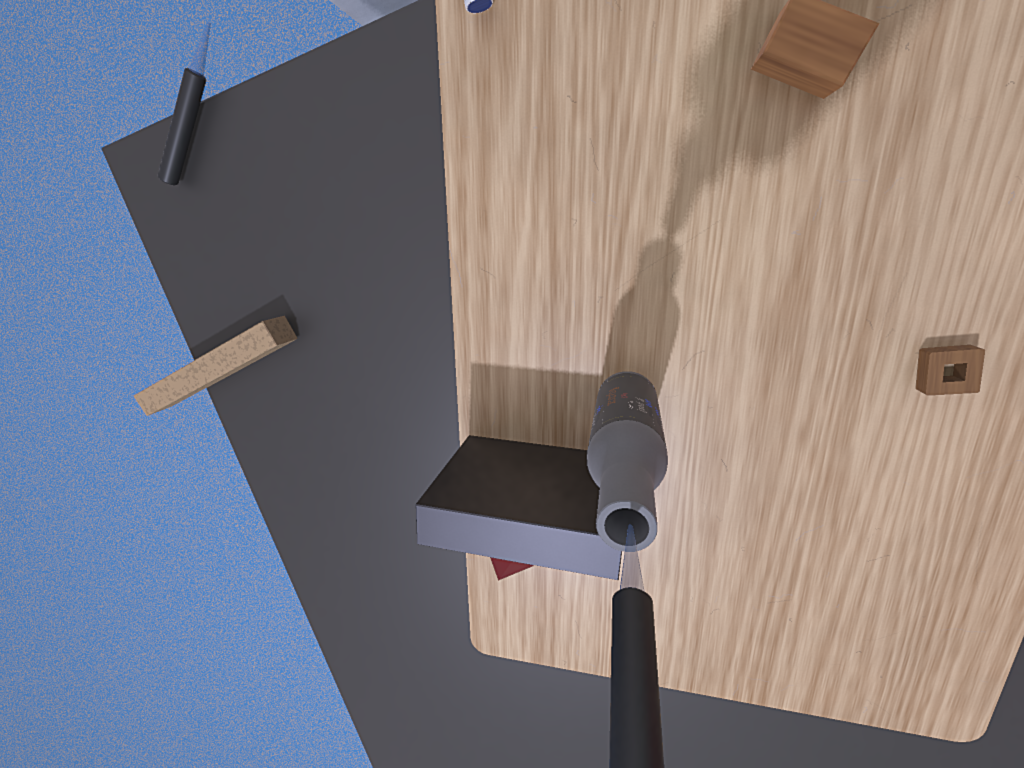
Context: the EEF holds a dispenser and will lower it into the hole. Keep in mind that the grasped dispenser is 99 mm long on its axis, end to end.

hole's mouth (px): (626,527)
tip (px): (630,526)
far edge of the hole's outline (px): (626,546)
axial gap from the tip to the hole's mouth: 3.5 mm
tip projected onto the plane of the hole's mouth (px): (630,520)
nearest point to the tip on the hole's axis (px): (626,533)
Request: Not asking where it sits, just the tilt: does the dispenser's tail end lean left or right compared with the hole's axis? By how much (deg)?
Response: right, 0.7 degrees
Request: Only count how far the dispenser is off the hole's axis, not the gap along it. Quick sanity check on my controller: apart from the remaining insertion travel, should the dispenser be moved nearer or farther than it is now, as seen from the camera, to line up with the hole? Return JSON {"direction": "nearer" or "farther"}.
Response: {"direction": "farther"}
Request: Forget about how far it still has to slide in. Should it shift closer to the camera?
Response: No
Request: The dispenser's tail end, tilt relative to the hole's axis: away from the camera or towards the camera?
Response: away
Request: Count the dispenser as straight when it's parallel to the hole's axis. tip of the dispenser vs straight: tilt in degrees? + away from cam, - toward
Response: -10.3°
